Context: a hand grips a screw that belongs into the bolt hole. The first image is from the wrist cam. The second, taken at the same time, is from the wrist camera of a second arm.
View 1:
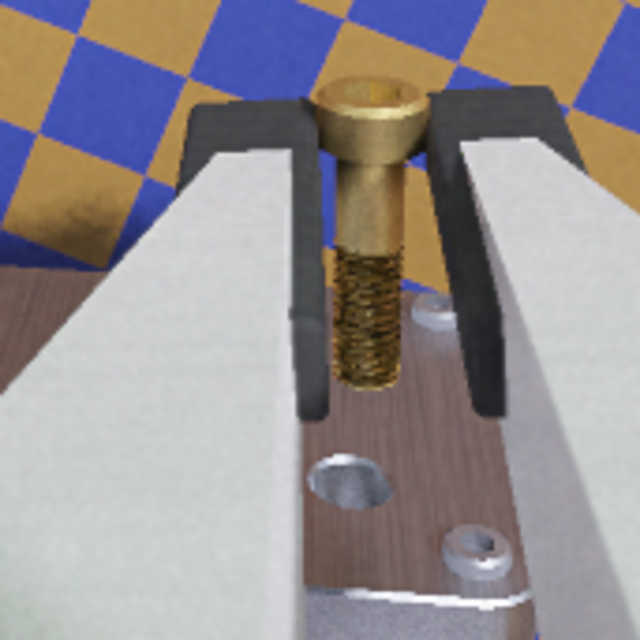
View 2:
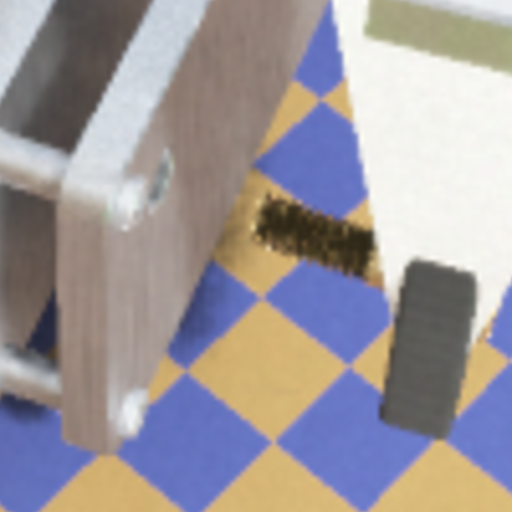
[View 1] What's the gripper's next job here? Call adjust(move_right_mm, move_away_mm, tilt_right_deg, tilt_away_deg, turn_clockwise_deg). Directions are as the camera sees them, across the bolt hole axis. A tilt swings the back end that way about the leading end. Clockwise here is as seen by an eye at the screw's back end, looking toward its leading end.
adjust(-0.7, 0.2, 2, -2, 0)
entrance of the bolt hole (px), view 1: (351, 481)
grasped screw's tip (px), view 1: (365, 374)
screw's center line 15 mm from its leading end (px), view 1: (369, 216)
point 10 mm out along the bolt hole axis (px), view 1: (357, 384)
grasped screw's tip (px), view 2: (258, 217)
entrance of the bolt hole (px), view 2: (162, 179)
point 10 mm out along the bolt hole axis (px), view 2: (249, 209)
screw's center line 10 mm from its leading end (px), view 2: (348, 248)
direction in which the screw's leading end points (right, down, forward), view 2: [-0.93, -0.27, 0.24]
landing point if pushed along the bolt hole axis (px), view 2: (159, 183)
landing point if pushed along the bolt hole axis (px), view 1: (359, 483)

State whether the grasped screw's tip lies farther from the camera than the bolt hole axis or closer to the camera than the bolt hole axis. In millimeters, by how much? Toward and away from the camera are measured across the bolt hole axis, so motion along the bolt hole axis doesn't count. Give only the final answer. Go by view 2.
0.6 mm closer

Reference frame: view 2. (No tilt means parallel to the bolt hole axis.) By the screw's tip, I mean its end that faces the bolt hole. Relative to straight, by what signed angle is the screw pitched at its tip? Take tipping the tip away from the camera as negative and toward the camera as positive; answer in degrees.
+3°

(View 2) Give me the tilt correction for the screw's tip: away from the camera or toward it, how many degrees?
Away from the camera, 3°
